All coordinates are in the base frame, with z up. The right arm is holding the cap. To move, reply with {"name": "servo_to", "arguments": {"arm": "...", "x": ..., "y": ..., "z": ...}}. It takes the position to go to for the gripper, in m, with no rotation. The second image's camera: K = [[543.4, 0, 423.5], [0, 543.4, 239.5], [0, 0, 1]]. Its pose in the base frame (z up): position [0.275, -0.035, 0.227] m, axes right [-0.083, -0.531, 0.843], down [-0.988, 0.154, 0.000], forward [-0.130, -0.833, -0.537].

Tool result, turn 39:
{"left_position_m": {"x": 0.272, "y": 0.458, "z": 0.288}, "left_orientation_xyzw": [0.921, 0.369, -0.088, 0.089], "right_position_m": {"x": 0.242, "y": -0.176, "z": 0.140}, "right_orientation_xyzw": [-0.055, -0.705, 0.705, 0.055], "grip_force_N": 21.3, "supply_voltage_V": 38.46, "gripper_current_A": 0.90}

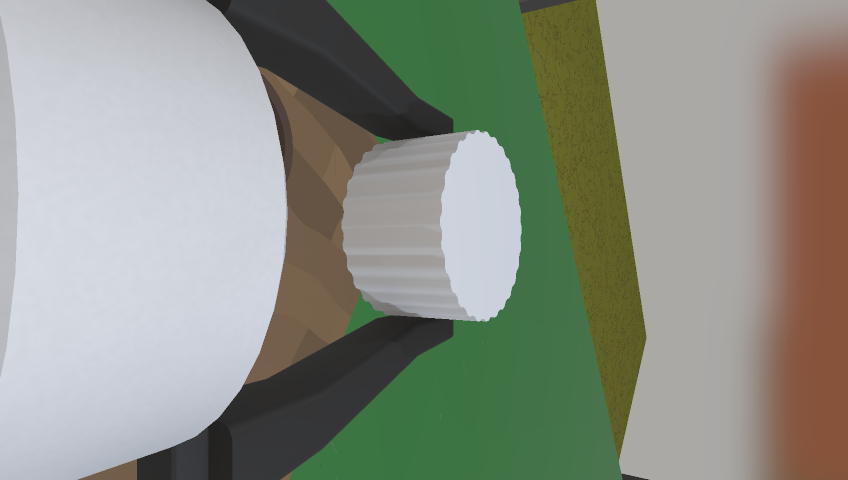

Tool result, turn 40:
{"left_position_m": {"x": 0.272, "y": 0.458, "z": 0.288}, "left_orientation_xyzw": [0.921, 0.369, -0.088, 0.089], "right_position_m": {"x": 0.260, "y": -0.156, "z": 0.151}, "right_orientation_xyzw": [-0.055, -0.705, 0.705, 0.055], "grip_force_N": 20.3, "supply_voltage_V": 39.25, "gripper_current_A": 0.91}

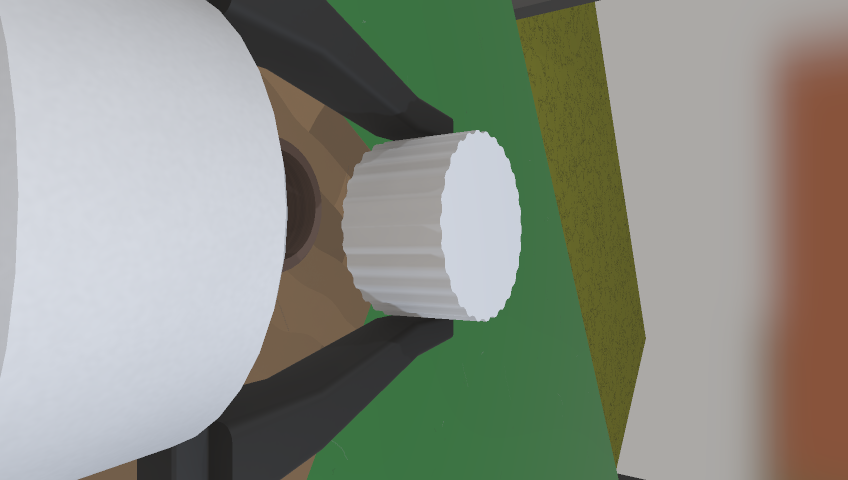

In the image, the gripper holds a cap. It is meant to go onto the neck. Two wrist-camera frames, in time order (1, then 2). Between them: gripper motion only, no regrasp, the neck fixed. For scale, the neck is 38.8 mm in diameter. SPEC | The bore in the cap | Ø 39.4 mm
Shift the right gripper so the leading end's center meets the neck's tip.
{"name": "servo_to", "arguments": {"arm": "right", "x": 0.268, "y": -0.147, "z": 0.116}}
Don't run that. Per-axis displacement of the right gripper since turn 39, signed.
{"x": 0.018, "y": 0.020, "z": 0.011}
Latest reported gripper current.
0.91 A
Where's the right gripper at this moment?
{"x": 0.260, "y": -0.156, "z": 0.151}
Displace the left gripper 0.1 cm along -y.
{"name": "servo_to", "arguments": {"arm": "left", "x": 0.272, "y": 0.457, "z": 0.288}}
